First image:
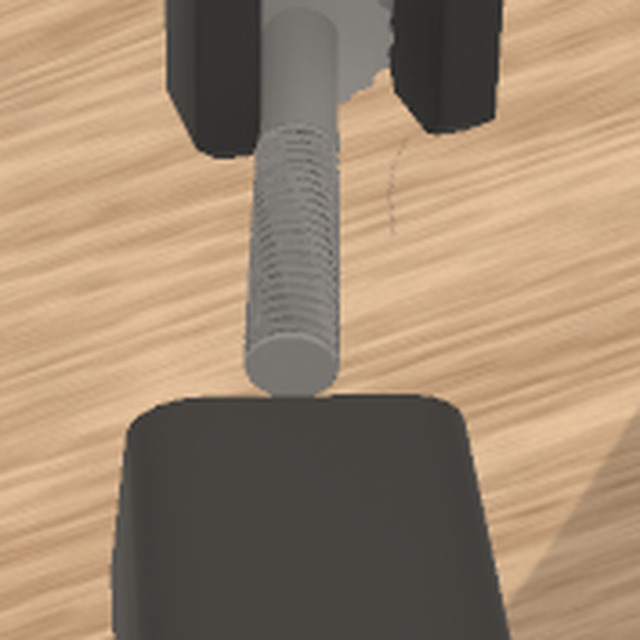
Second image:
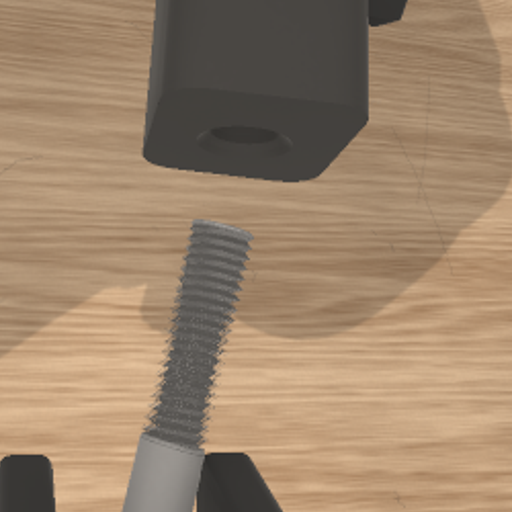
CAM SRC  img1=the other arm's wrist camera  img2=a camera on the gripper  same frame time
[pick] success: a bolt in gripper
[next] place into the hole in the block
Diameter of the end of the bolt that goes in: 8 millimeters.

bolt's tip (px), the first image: (291, 368)
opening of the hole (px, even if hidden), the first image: (275, 513)
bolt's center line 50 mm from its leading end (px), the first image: (301, 4)
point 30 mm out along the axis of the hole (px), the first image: (239, 204)
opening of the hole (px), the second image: (243, 143)
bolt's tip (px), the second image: (222, 227)
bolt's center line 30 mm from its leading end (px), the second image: (164, 478)
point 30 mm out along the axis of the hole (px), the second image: (233, 382)
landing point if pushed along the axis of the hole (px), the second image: (227, 137)
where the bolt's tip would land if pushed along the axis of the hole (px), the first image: (309, 502)

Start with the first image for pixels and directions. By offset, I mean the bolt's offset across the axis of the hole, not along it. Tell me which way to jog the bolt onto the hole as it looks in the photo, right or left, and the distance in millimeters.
Left, 3 millimeters

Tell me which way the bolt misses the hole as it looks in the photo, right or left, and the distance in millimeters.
Right, 3 millimeters

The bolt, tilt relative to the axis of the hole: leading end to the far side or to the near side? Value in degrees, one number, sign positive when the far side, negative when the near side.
-10

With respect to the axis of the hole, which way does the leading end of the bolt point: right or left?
left

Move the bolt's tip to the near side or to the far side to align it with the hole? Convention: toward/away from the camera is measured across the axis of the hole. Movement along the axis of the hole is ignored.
far side

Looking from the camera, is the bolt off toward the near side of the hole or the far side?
Near side

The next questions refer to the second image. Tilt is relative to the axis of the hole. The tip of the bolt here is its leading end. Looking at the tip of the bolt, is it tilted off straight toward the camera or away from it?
Toward

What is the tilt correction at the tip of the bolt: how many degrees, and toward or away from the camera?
7° away from the camera

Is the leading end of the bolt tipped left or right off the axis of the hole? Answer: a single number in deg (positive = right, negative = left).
10

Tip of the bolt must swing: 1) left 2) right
1
